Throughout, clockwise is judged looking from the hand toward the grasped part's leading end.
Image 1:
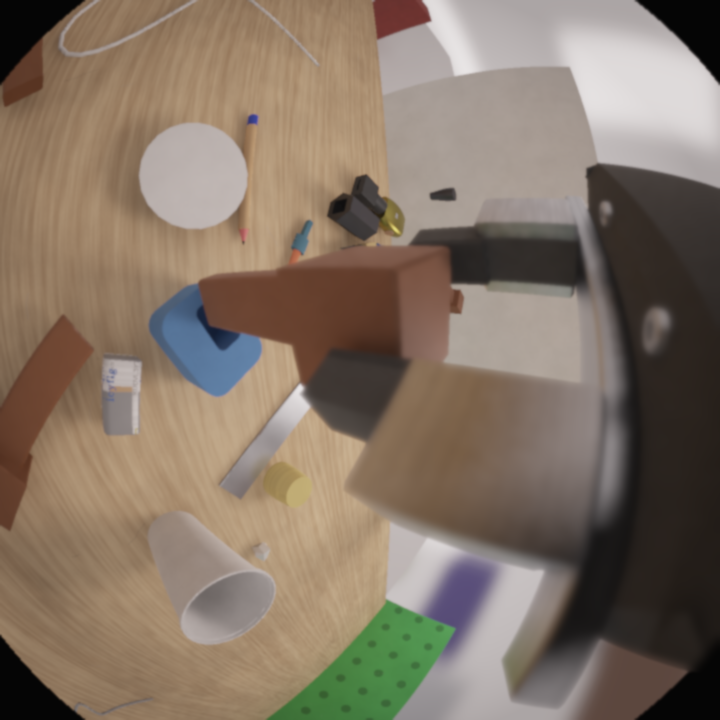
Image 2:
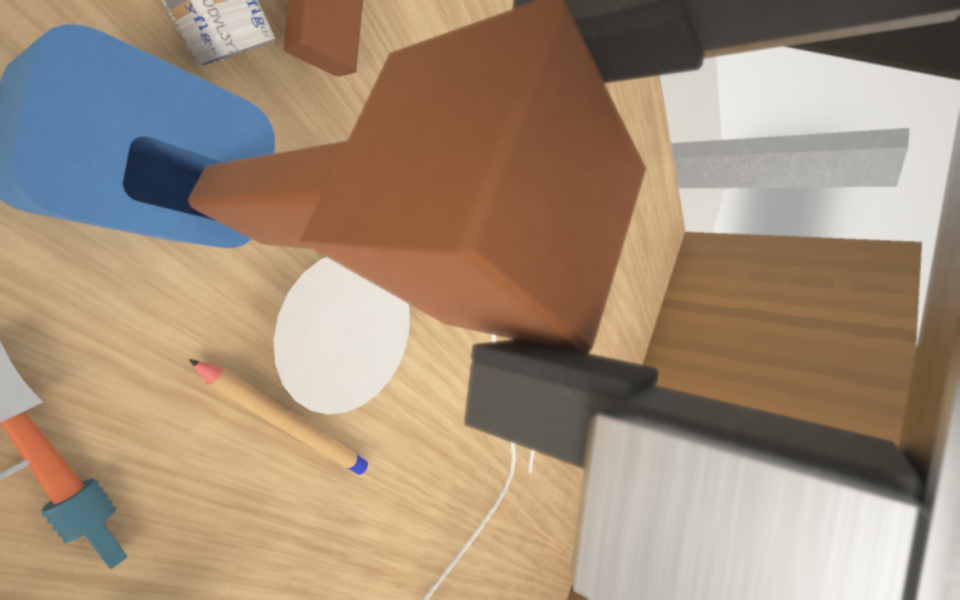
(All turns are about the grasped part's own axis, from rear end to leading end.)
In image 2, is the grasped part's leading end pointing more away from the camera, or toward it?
away

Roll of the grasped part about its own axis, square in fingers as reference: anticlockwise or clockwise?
clockwise

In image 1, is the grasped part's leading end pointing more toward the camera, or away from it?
away
